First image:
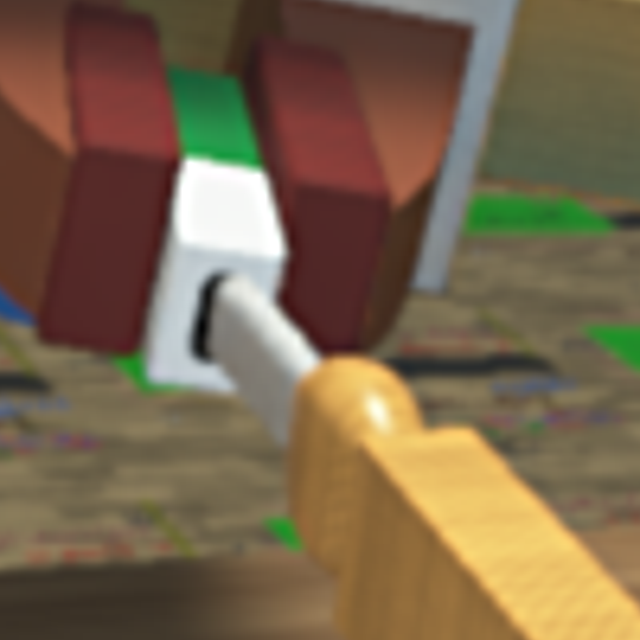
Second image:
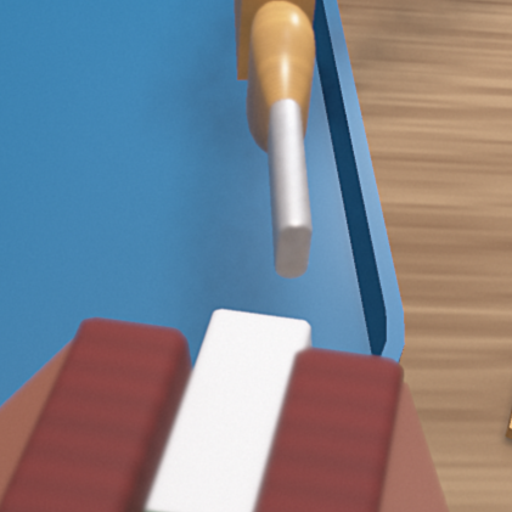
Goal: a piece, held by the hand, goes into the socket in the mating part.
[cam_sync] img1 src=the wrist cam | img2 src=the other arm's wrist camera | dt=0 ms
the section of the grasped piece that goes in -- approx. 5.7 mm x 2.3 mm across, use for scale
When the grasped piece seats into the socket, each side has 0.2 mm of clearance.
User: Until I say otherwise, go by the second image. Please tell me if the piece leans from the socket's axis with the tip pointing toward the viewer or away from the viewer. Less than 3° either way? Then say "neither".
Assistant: toward
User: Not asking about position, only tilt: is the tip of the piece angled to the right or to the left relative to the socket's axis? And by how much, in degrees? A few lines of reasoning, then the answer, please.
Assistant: Tip at [293, 251]
20 mm back along its center line: [279, 75]
If it were straight, that would be at [345, 73]
The difference has a component of 62.9 px to the left
At about 12.17 px/mm, that's 62.9 / 12.17 = 5.2 mm
Its rear end leans asin(5.2 / 20) = 15° that way, so its tip points to the right
Answer: right, 15°
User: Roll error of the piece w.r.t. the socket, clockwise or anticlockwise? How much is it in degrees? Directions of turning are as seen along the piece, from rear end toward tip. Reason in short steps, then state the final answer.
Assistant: Across its tip, its midline runs from [276, 251] to [310, 252]
Matched to the socket, that would run from [276, 253] to [310, 250]
So it's rolled about 7° anticlockwise
Answer: anticlockwise, 7°
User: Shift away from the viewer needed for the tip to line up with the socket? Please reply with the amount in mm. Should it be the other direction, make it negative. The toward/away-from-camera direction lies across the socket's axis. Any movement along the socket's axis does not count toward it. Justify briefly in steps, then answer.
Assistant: The second image: tip at [293, 251], socket at [266, 357]
The first image: tip at [230, 319], socket at [216, 317]
Let g be the gap along the axis, d the offset away from the second image's camera, and s the offset to the right in the second image
s ≈ -0.3 mm
In the second image it looks 7.4 mm out along the axis: 0.82 g - 0.57 d = 7.4
In the first image it looks 0.2 mm out along the axis: 0.37 g + 0.91 d - 0.17 s = 0.2
Solving: g = 7.1 mm, d = -2.7 mm
Answer: 2.7
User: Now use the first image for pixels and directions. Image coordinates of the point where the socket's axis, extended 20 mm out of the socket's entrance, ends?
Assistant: [243, 449]
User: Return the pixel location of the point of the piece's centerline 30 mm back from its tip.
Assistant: [427, 557]
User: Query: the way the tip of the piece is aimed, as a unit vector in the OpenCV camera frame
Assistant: [-0.53, -0.36, 0.76]
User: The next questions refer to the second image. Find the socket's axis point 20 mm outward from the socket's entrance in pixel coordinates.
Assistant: [325, 155]
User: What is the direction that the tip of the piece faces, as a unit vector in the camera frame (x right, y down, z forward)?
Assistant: [0.13, 0.69, -0.72]
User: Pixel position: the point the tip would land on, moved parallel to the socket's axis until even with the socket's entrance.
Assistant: [269, 333]
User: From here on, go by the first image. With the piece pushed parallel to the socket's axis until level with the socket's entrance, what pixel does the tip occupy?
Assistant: [220, 275]
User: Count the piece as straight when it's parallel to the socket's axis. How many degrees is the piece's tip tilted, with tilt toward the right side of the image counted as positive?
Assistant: -14°
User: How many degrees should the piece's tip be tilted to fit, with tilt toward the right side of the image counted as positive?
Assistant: 14°
